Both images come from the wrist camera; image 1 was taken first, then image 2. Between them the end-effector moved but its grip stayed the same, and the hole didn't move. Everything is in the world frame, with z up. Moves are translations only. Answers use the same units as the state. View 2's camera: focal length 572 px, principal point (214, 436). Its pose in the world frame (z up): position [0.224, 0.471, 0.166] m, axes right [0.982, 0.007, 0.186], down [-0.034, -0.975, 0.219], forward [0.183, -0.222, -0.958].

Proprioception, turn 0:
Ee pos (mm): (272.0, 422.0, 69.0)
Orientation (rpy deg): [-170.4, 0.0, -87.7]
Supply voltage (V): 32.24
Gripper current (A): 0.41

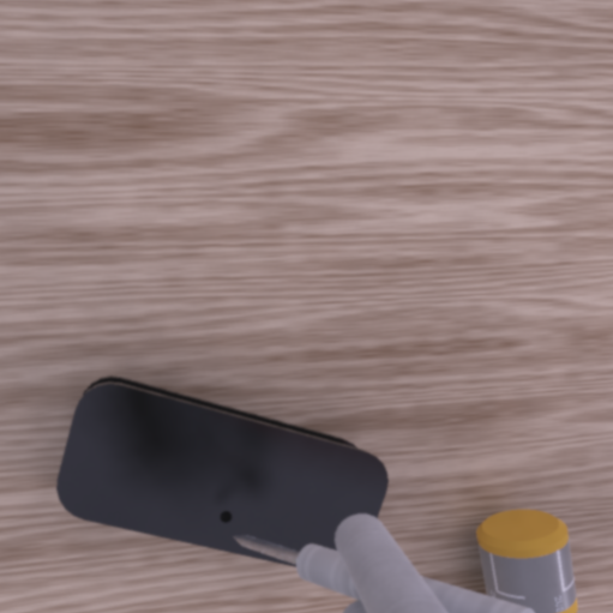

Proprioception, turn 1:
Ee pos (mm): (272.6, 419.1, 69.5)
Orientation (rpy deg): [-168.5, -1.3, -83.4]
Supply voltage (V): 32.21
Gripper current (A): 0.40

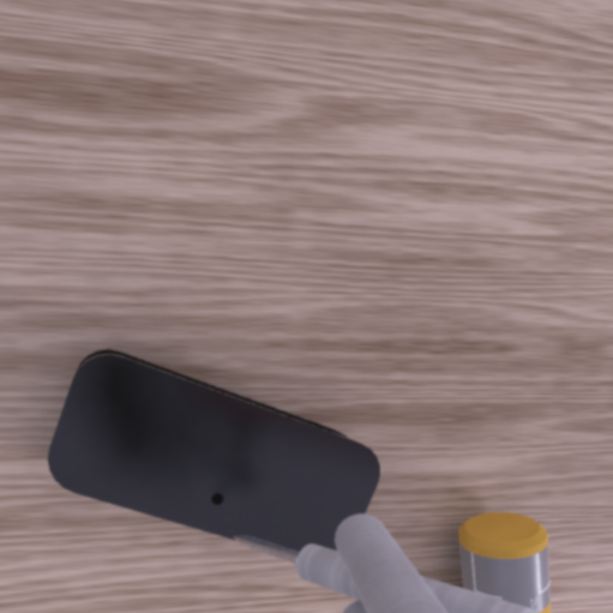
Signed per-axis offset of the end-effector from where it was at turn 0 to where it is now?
(0.6, -2.9, 0.5)
